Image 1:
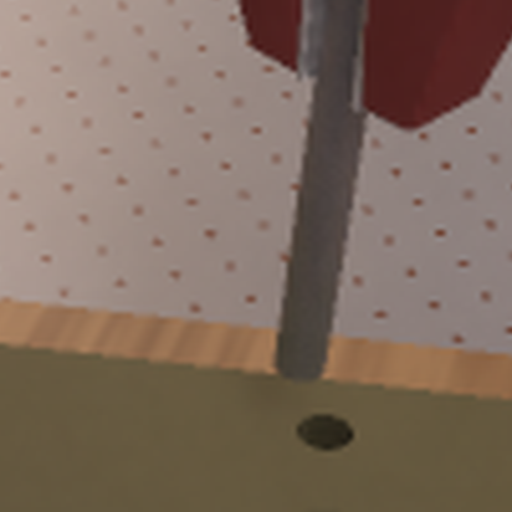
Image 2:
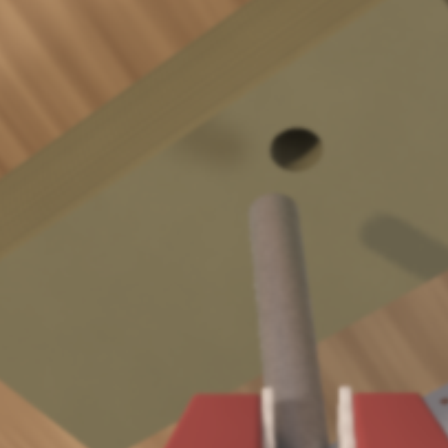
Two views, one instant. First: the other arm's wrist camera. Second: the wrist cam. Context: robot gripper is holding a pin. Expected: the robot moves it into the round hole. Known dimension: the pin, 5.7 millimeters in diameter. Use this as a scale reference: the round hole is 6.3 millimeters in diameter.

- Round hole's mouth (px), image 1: [325, 432]
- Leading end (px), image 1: [299, 365]
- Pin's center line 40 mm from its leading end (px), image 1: [349, 41]
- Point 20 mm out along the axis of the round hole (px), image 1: [341, 284]
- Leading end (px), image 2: [273, 213]
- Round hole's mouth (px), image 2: [296, 150]
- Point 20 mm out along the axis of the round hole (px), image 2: [301, 261]
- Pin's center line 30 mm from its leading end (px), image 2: [295, 403]
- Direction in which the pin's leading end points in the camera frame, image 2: [-0.05, -0.71, 0.70]
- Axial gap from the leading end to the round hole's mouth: 8.9 mm
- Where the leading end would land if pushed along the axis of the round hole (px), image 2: [272, 166]
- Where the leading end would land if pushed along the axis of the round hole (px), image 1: [293, 429]
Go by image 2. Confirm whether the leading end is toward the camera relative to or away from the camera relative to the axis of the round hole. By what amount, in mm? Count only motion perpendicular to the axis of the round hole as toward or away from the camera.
Away, 2.1 mm
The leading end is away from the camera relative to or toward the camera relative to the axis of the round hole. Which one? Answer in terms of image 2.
Away
